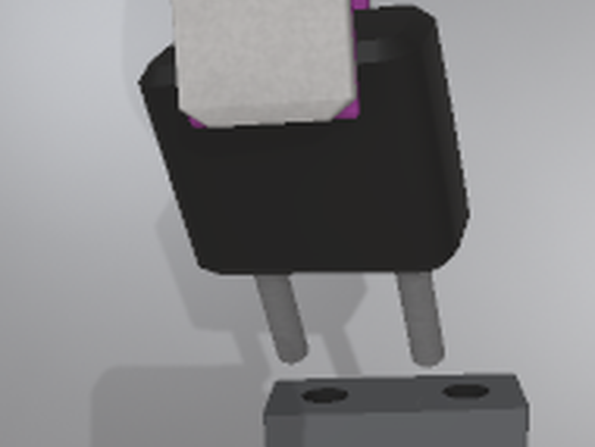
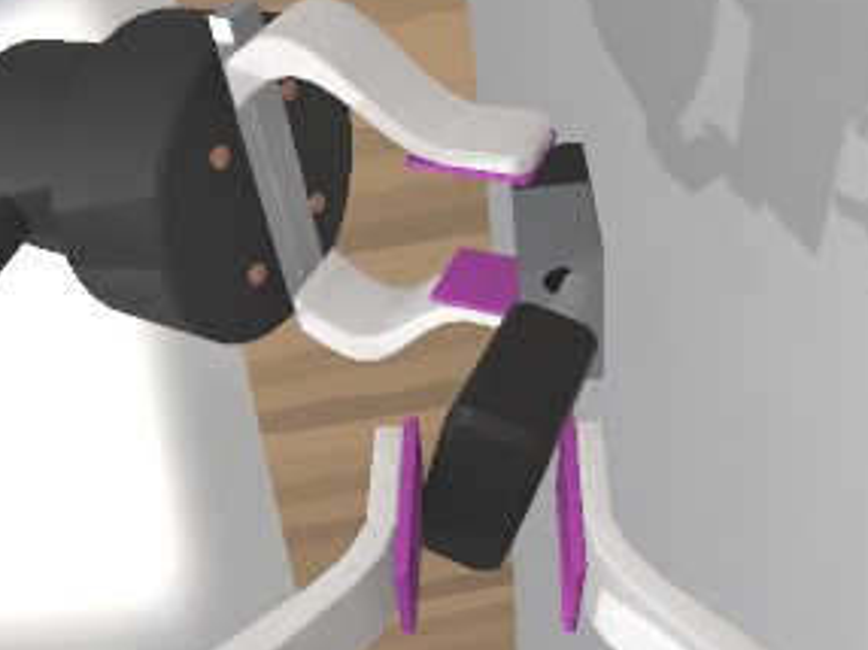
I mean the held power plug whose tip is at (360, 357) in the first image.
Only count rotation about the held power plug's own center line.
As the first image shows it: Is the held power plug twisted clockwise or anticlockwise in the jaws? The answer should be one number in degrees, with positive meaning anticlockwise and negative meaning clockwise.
-14
